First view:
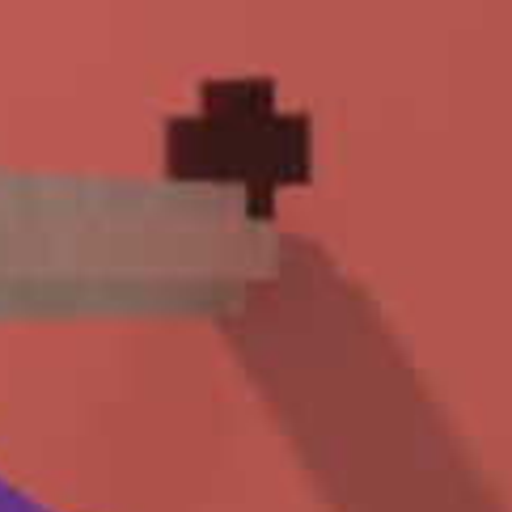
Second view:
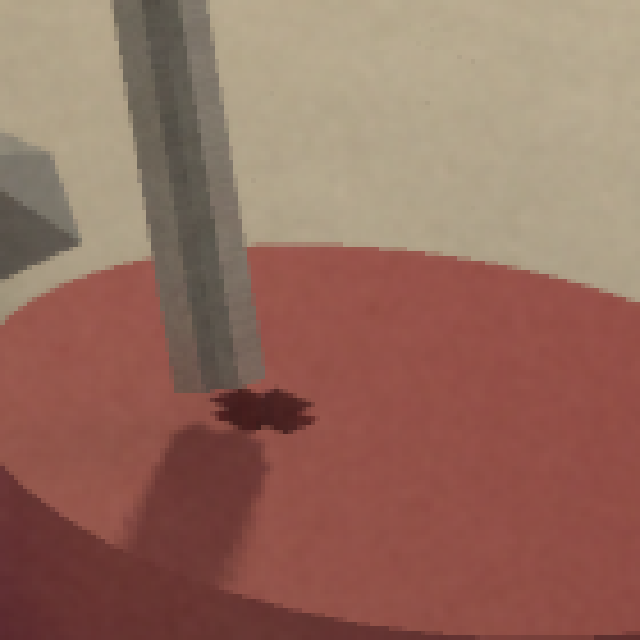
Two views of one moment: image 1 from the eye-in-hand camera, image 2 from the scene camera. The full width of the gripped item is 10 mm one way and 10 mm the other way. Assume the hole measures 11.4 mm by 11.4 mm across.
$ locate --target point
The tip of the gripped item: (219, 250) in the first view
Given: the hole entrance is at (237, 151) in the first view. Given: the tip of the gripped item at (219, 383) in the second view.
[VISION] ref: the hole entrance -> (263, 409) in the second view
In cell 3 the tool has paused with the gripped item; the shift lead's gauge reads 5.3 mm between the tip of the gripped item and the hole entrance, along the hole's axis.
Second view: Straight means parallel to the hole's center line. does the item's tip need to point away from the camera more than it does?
yes
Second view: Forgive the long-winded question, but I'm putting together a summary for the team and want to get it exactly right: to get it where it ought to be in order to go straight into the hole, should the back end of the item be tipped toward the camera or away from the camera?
Toward
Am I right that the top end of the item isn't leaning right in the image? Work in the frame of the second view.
Yes
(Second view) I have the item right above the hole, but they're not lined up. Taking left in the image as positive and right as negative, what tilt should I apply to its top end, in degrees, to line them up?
-14.8°
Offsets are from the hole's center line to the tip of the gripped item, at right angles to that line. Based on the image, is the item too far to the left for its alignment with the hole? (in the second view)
Yes
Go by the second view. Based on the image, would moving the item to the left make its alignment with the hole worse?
Yes
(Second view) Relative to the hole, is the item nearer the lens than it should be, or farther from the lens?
Nearer
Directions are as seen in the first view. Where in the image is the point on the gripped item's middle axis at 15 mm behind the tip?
(115, 248)
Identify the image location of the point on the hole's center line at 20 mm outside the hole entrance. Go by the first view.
(191, 143)
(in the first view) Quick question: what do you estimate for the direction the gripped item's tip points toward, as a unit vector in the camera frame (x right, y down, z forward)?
[0.66, -0.02, 0.76]
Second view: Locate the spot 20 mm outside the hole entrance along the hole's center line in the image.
(281, 245)
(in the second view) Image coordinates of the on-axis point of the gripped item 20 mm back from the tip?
(191, 204)
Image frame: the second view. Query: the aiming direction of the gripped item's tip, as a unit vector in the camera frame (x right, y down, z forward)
[0.15, 0.98, 0.09]
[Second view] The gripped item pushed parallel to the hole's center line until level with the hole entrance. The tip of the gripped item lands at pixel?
(215, 426)
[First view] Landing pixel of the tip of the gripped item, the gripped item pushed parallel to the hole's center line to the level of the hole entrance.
(231, 249)
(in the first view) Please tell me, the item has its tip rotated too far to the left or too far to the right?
Too far to the right.
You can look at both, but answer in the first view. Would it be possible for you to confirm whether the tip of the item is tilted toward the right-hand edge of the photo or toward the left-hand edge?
It is tilted toward the right-hand edge.
